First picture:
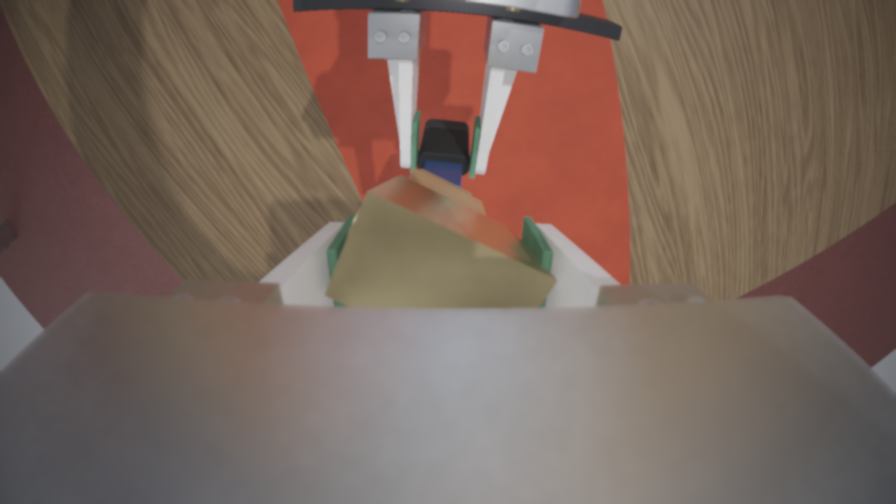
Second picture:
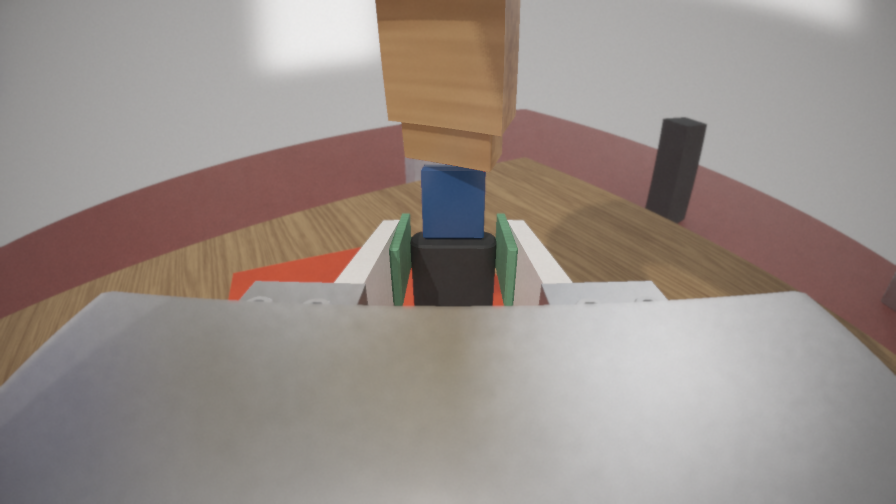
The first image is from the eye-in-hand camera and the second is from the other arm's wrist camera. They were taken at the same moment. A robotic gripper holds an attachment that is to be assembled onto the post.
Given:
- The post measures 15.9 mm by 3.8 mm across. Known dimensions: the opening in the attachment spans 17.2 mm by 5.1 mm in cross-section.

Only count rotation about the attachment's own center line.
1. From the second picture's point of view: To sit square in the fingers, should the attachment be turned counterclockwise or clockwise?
Counterclockwise
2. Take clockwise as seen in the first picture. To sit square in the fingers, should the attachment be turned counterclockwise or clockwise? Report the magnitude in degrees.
Counterclockwise, 26.0 deg
